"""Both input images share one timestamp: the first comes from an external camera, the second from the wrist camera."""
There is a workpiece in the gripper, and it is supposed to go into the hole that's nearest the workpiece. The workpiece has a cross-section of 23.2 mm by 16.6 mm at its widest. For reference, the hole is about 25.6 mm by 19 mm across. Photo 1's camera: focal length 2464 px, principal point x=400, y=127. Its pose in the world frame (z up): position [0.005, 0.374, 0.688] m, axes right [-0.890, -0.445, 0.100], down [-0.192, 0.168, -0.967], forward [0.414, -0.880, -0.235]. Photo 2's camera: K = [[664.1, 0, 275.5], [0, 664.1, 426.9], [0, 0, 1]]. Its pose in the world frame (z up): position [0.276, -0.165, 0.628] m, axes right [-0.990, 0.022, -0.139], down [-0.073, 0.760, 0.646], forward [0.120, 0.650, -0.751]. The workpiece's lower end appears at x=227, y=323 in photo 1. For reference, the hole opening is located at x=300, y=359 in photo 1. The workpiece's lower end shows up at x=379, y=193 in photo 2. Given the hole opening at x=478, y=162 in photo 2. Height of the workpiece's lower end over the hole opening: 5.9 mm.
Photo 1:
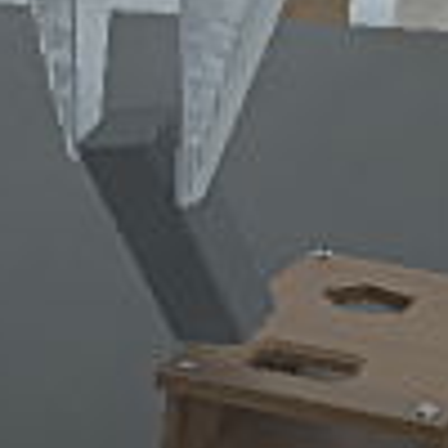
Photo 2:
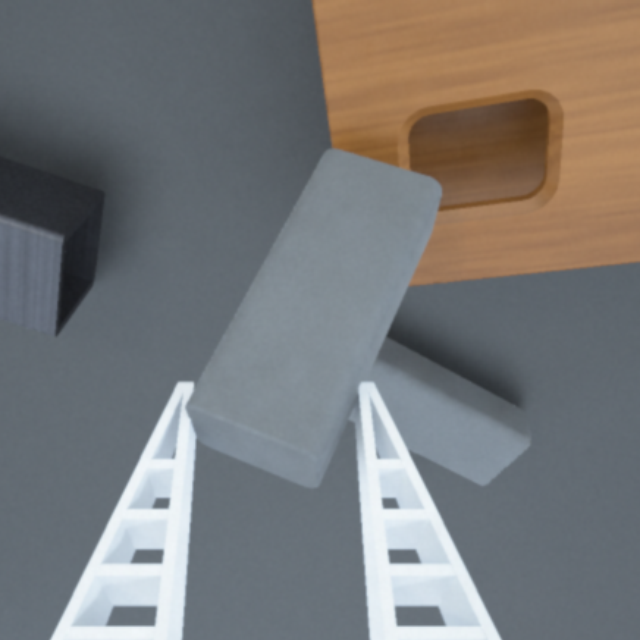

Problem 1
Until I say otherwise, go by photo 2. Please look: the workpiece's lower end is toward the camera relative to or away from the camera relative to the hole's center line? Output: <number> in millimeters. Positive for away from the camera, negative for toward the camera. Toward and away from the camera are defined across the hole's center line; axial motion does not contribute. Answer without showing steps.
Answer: +0.3

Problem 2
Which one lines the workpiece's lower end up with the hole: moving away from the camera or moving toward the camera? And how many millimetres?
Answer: 0.3 mm toward

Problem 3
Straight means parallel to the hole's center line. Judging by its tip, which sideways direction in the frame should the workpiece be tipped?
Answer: Left

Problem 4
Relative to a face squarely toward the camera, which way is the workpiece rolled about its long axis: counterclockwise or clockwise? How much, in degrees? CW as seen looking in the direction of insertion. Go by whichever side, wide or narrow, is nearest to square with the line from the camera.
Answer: 13.3 deg counterclockwise

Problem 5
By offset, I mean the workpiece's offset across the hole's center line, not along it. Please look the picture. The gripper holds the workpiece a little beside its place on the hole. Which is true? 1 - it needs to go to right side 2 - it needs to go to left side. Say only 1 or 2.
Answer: 1

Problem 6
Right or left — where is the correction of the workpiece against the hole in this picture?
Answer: Right

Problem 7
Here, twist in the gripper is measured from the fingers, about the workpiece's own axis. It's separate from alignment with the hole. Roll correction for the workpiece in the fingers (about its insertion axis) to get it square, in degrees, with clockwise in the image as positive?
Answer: 2.8°

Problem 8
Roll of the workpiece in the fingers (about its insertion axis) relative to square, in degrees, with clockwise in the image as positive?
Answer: -2.8°

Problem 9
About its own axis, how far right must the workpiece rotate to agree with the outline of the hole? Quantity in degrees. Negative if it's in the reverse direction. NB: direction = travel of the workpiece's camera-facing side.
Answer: -16.2

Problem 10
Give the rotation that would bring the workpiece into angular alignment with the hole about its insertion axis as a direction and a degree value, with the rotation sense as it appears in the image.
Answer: anticlockwise 16.2 deg

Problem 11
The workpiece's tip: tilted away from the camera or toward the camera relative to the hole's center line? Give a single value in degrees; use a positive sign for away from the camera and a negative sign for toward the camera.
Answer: -21.3

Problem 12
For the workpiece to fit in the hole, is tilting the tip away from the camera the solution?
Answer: Yes
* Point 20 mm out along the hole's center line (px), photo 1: x=308, y=279
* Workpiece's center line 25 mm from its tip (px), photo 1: x=184, y=239
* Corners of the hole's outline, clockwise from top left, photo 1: x=236, y=361, x=263, y=338, x=364, y=358, x=339, y=381
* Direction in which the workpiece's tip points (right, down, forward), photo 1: [0.37, 0.82, 0.44]
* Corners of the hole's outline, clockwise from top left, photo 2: x=406, y=121, x=553, y=97, x=547, y=201, x=413, y=218
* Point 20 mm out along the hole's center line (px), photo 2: x=489, y=203
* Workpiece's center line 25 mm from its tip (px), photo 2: x=329, y=295
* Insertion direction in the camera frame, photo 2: [0.14, -0.65, 0.75]
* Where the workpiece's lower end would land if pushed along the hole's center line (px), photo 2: x=380, y=182
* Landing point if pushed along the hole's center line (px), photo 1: x=225, y=346
